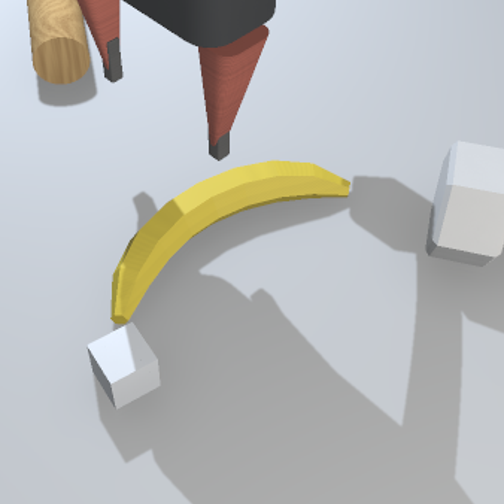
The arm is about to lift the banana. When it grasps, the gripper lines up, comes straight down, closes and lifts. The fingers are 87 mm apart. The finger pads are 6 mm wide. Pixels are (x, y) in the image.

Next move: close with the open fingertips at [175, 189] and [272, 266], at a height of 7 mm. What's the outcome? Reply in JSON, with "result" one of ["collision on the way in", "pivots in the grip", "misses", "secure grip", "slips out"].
{"result": "secure grip"}
